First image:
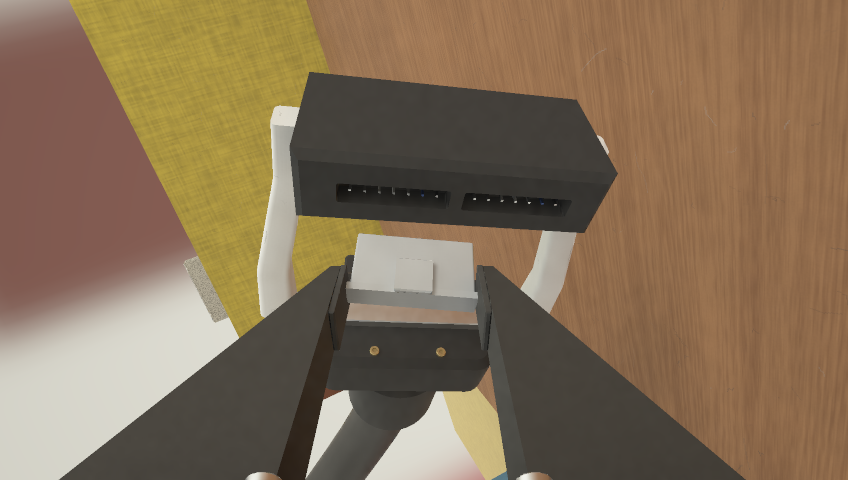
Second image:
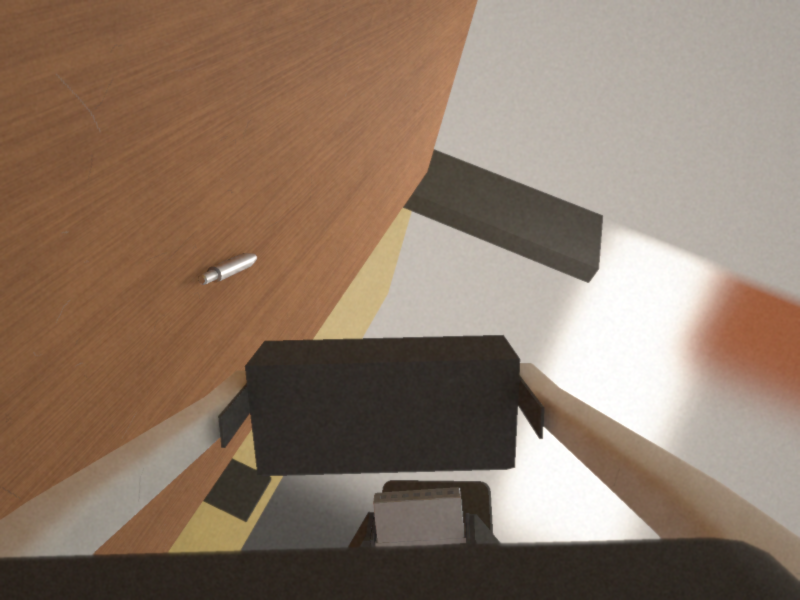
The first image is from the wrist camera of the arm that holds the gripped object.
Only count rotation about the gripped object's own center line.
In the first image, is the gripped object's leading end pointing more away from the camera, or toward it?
Away

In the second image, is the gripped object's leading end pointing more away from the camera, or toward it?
Toward

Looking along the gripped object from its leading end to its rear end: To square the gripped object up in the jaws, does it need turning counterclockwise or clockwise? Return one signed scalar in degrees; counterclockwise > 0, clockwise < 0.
-5

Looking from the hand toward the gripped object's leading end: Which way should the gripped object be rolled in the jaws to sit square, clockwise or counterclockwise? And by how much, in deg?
Counterclockwise, 5°

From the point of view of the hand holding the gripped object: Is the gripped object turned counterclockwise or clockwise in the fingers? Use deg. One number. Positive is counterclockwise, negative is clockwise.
-5

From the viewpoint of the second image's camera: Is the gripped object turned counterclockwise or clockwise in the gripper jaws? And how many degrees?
Counterclockwise, 5°
